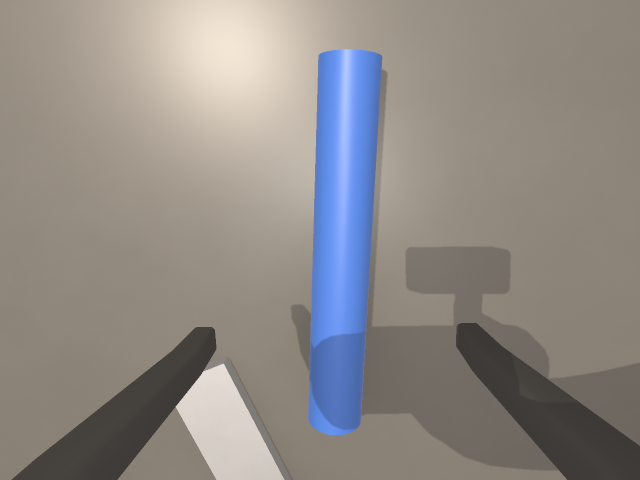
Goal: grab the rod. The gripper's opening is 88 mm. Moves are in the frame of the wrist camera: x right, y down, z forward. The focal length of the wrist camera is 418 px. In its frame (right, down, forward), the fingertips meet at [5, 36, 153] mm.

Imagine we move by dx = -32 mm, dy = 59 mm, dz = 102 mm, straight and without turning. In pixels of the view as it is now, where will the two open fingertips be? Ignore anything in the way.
[205, 395] and [348, 393]

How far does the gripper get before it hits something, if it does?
About 109 mm
